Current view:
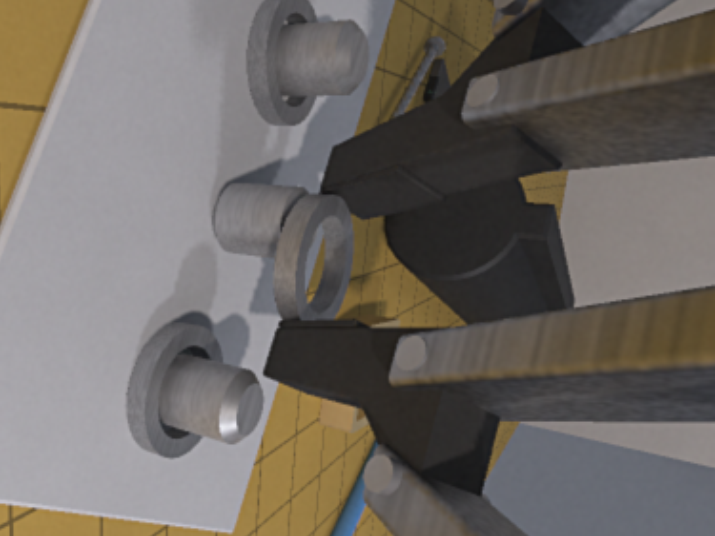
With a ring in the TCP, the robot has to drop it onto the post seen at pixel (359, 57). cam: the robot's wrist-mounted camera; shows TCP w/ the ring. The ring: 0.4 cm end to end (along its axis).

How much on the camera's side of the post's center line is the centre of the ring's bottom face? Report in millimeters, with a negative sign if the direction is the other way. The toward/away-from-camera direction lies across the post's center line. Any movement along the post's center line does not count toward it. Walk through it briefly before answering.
Leading end at (304, 262), post at (359, 57)
Gap along the axis ≈ 0.2 mm
Pushed straight on, it lands at (303, 262)
Its miss has a component of 38.2 px towards the camera
Scale that way ≈ 2.23 px/mm
Offset = 38.2 / 2.23 = 17.1 mm
=> 17.1
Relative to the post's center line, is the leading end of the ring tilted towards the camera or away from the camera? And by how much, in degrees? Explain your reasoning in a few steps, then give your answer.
If it were straight, the ring would be seen about 65° from end-on
It's seen about 65° from end-on
Its back end leans 65 - 65 = 0°
=> 0°
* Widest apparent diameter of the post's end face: 53 px
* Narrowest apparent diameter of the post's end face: 19 px
